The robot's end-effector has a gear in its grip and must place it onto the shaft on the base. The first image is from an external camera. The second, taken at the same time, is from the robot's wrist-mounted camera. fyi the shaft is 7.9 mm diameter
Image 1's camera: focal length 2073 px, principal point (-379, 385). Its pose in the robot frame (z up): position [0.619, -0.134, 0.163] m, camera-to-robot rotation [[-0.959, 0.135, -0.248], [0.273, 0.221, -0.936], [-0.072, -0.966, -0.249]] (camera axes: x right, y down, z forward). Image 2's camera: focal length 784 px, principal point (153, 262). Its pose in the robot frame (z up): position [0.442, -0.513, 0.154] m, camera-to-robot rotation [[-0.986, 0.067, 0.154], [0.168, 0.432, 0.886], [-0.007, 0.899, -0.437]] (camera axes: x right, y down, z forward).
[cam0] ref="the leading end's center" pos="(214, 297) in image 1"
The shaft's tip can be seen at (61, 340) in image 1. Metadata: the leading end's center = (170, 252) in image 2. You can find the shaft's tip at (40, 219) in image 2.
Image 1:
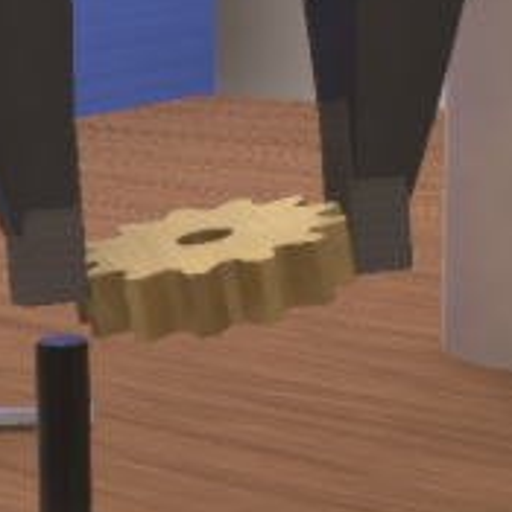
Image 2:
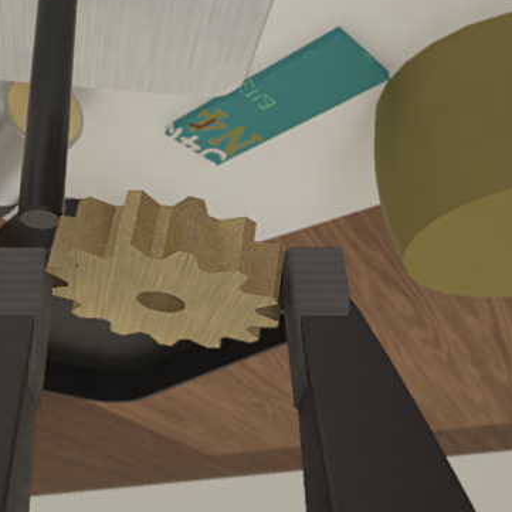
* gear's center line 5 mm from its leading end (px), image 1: (209, 264)
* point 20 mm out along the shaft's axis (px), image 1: (59, 205)
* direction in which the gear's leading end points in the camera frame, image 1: [0.24, 0.94, 0.26]
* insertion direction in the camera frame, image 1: [0.07, 0.97, 0.25]
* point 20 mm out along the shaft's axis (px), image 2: (31, 330)
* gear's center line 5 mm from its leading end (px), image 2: (165, 279)
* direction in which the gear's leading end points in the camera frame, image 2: [0.18, -0.88, 0.43]
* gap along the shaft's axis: 4.8 mm
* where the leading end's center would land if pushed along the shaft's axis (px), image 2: (170, 227)
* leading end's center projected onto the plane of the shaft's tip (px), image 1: (214, 329)
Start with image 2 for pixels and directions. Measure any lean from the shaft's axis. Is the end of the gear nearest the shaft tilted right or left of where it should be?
right
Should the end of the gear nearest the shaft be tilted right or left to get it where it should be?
left
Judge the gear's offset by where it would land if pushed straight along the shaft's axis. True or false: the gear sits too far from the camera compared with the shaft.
True
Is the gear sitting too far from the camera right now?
Yes
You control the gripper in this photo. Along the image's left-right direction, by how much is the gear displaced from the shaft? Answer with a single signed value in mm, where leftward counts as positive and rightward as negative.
-22.2 mm
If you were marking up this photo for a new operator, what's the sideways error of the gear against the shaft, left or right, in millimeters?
Right, 22.2 mm
